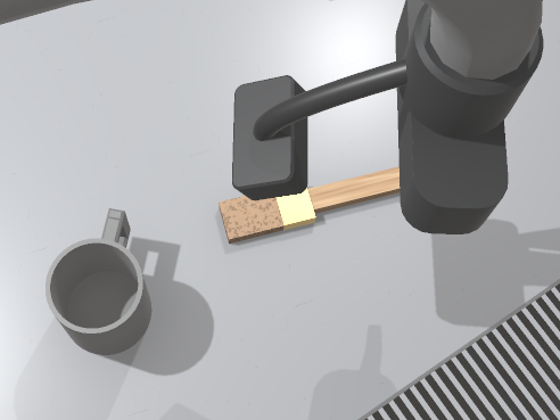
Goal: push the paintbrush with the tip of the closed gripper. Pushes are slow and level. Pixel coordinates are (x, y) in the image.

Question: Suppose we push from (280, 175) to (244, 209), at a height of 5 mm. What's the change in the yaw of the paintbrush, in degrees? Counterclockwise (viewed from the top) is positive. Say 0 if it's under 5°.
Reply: 11
